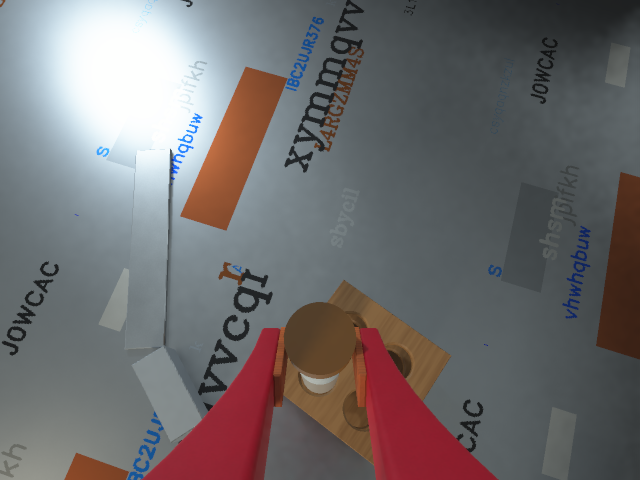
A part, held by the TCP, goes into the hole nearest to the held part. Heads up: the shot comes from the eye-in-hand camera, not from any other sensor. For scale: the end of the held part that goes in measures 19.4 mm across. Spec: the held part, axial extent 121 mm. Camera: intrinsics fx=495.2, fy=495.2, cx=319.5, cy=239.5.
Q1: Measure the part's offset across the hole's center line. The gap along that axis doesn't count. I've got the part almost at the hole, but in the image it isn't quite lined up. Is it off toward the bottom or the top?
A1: bottom
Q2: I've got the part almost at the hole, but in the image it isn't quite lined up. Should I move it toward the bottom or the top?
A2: top
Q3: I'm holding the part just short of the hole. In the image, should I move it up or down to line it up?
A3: up
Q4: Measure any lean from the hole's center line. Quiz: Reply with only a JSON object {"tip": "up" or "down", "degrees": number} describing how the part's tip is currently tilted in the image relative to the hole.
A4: {"tip": "down", "degrees": 2}
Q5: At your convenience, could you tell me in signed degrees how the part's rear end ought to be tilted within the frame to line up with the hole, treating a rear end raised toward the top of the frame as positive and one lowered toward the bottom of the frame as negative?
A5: -2°
